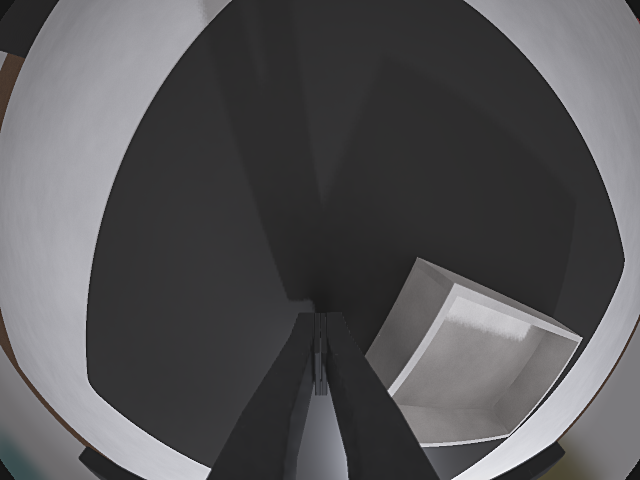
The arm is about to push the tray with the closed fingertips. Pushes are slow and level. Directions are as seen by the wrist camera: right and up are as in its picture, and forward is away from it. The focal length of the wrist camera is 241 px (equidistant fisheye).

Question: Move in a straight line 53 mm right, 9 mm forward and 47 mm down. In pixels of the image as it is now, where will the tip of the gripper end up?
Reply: (409, 393)

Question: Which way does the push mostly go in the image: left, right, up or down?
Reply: right

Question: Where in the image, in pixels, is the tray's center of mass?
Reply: (478, 370)

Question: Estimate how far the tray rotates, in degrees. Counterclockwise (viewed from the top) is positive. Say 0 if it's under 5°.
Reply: 19
